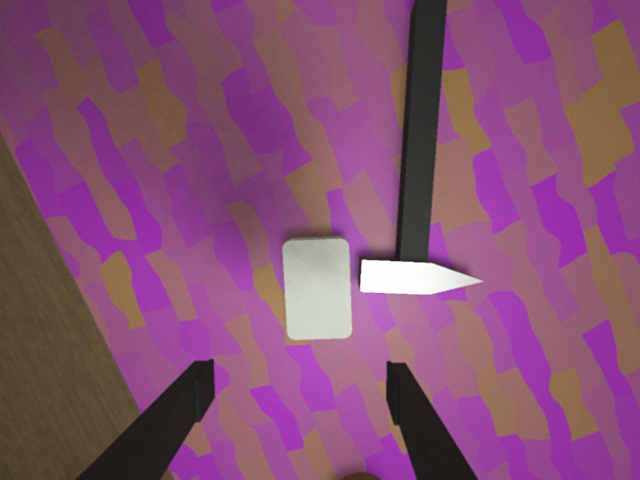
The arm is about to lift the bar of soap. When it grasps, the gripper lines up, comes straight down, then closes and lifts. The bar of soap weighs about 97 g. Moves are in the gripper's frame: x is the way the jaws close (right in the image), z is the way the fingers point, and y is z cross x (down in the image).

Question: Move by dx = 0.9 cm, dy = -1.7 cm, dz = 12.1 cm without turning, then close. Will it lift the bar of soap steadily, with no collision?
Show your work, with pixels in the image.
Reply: Open fingertips: (279, 278) and (369, 279)
Their height above the table: 2.9 cm
Way in: clear.
Between the pads: nothing. They close 0.4 cm short of it.
Answer: No
